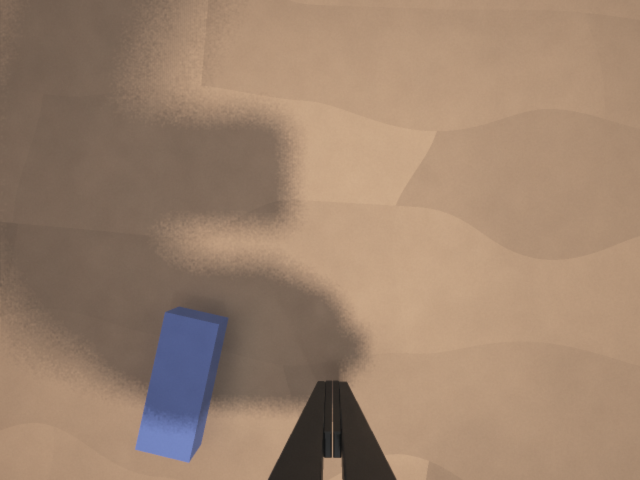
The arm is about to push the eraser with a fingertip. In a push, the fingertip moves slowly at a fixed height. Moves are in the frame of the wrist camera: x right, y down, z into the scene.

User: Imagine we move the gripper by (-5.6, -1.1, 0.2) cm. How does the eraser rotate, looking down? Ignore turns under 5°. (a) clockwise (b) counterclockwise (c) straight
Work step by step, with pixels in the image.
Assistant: The push goes from (332, 389) to (189, 360).
In the image, it goes mostly left.
The center of mass is at (183, 380).
The push's line passes above the center of mass.
Pushing left, above the center of mass, turns it counterclockwise.
Answer: b
